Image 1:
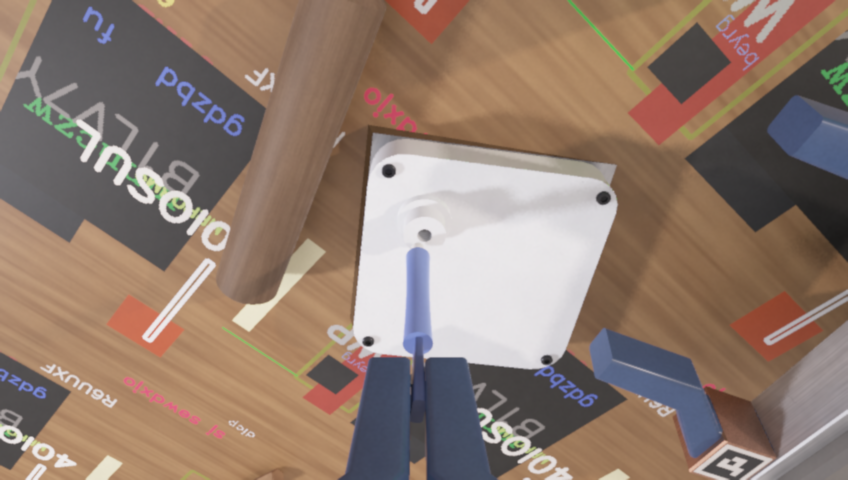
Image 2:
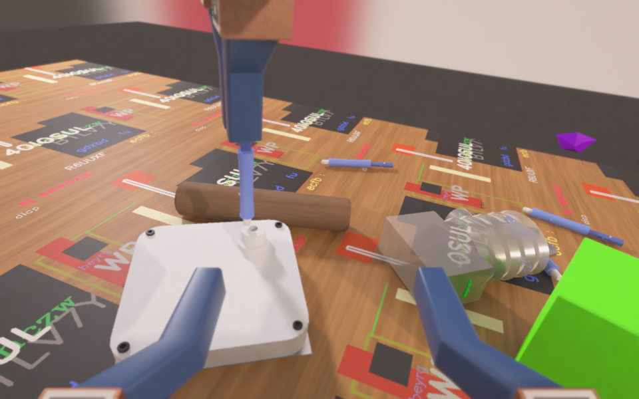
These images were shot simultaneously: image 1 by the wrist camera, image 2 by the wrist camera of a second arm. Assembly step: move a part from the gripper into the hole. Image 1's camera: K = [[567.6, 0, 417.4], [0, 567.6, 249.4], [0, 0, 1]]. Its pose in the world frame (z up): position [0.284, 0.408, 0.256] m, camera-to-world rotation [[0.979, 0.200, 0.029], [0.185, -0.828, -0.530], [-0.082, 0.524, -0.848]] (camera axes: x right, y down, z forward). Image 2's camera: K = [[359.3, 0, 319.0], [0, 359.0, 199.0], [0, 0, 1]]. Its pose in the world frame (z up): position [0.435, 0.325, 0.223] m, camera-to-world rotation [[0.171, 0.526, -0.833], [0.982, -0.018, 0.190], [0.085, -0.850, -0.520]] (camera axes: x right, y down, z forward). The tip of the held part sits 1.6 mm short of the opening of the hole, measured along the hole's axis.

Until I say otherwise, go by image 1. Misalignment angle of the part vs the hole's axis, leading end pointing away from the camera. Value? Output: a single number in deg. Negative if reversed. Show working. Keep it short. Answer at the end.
If it were straight, the part would be seen about 32° from end-on
It's seen about 32° from end-on
Its back end leans 32 - 32 = 0°
Answer: 0

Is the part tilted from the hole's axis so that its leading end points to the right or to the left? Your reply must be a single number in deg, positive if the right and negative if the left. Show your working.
Leading end at (417, 246)
50 mm back along its center line: (417, 372)
If it were straight, that would be at (417, 372)
The difference has a component of 0.0 px to the left
At about 4.74 px/mm, that's 0.0 / 4.74 = 0.0 mm
Its back end leans asin(0.0 / 50) = 0° that way
Answer: 0

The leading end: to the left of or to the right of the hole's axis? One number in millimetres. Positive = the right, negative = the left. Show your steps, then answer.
Leading end at (417, 246), hole at (424, 235)
Gap along the axis ≈ 1.6 mm
Pushed straight in, it lands at (417, 243)
Its miss has a component of 6.8 px to the left
Scale that way ≈ 3.49 px/mm
Offset = 6.8 / 3.49 = 1.9 mm
Answer: -1.9

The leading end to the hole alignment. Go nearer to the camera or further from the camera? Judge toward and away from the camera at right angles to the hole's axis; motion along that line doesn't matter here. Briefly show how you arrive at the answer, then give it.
Image 1: leading end at (417, 246), hole at (424, 235)
Image 2: leading end at (247, 224), hole at (253, 228)
Let g be the gap along the axis, d the offset away from image 1's camera, and s the offset to the right in image 1
s ≈ -2.0 mm
In image 1 it looks 3.1 mm out along the axis: 0.51 g + 0.86 d + 0.01 s = 3.1
In image 2 it looks 2.1 mm out along the axis: 0.75 g - 0.14 d - 0.64 s = 2.1
Solving: g = 1.6 mm, d = 2.7 mm
Answer: Nearer
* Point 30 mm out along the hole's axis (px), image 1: (425, 299)
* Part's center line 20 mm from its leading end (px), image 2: (246, 191)
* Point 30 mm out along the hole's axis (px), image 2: (253, 177)
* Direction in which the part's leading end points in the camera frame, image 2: [-0.10, 0.80, 0.59]
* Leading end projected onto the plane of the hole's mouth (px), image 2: (247, 226)
